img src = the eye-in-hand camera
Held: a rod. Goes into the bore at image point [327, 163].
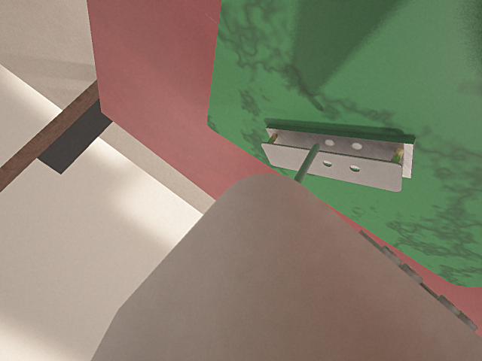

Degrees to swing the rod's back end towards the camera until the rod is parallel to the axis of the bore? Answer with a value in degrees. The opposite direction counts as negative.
0

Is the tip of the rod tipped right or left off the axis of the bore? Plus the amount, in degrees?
0 degrees

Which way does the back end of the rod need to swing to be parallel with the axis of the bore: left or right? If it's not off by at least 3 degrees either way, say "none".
none

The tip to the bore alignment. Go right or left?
right

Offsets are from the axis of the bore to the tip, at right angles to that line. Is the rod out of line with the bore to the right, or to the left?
left

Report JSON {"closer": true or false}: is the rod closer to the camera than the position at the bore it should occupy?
{"closer": true}

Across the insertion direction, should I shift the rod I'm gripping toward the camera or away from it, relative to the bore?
I should shift it away from the camera.
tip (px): [317, 144]
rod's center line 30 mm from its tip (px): [298, 178]
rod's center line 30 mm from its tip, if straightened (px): [298, 178]
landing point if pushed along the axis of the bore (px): [319, 141]
